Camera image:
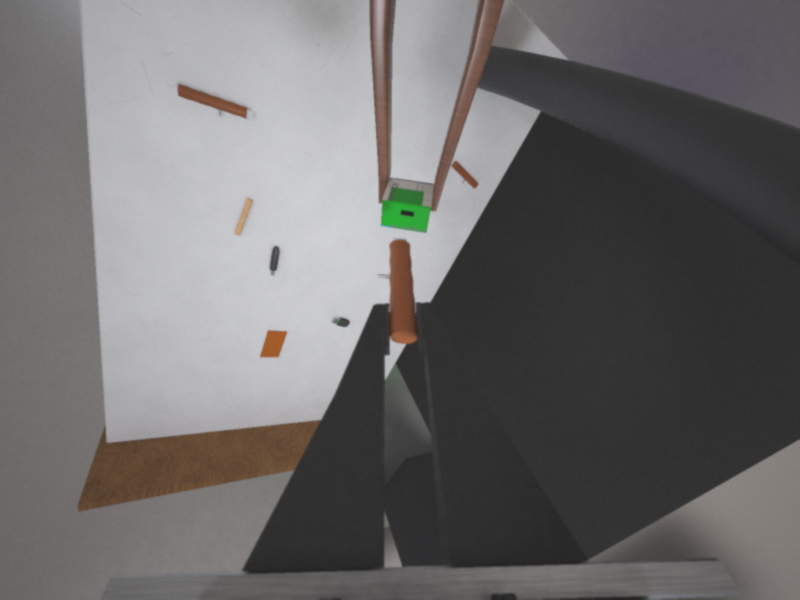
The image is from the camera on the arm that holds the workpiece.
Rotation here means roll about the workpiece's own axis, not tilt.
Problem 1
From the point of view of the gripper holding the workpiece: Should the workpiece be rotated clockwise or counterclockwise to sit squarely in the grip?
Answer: Counterclockwise

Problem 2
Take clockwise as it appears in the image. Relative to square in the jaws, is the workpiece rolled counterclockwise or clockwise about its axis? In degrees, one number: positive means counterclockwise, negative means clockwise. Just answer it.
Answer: -8

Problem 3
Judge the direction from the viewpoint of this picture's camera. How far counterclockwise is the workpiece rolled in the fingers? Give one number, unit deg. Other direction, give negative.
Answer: -8

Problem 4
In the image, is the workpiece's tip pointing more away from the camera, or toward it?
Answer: Away
